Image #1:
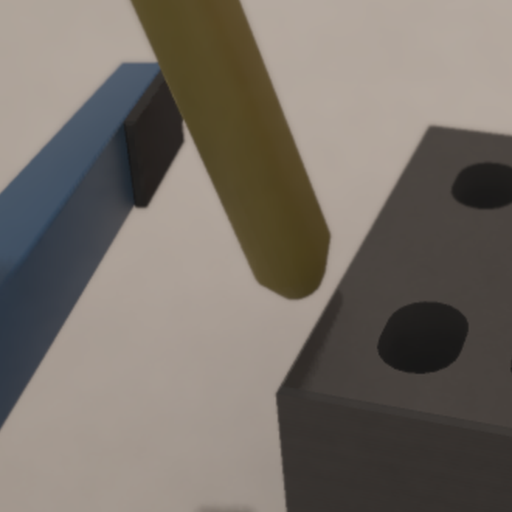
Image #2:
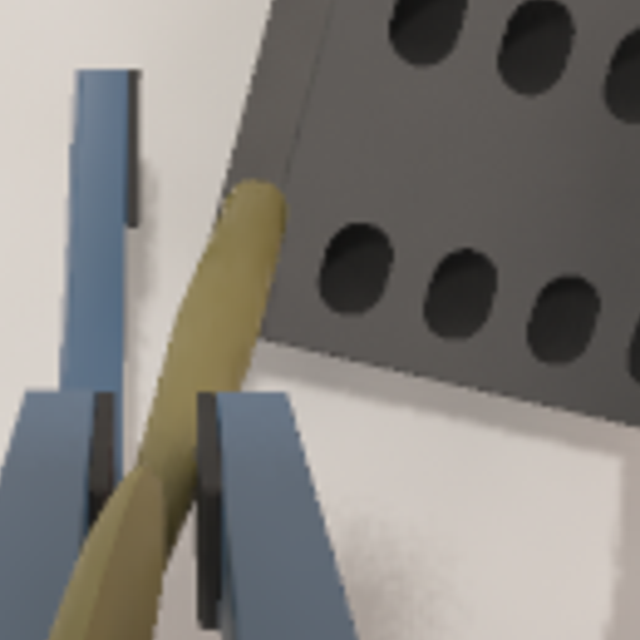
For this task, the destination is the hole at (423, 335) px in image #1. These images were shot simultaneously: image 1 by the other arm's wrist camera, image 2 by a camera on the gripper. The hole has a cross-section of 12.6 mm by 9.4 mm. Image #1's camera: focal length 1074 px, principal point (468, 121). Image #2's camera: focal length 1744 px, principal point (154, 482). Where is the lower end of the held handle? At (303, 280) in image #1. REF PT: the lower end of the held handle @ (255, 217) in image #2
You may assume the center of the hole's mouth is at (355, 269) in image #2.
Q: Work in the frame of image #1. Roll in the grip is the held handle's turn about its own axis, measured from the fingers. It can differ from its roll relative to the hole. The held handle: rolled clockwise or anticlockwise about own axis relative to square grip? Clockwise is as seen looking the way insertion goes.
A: Clockwise

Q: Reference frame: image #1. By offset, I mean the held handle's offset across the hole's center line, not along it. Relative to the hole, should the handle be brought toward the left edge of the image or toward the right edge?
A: It should be brought toward the right edge.

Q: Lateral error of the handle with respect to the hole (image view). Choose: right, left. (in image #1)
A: Left

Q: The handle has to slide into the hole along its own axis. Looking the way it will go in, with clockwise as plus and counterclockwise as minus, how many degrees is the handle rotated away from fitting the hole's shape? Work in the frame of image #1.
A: -3°

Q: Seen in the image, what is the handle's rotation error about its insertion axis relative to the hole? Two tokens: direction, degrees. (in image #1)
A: anticlockwise 3

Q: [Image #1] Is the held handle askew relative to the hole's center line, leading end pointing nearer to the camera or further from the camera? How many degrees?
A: Further, 3°

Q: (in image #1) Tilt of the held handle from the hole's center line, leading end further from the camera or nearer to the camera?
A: Further

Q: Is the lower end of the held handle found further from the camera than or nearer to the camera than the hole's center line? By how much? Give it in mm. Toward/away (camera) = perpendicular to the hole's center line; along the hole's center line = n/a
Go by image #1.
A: Further, 8.7 mm

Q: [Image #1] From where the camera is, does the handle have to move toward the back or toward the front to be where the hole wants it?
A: front
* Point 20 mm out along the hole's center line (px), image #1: (422, 184)
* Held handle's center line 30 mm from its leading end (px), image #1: (213, 62)
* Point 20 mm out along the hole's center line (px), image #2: (393, 298)
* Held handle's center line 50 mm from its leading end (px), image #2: (219, 321)
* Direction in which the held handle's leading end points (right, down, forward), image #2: [0.13, -0.35, 0.93]
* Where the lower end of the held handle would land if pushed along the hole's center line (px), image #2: (252, 215)
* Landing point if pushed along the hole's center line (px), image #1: (304, 295)

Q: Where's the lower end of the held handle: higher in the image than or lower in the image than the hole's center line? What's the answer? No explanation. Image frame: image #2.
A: Higher

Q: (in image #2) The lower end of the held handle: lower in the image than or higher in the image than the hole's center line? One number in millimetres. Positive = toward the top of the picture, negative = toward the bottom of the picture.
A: +7.5
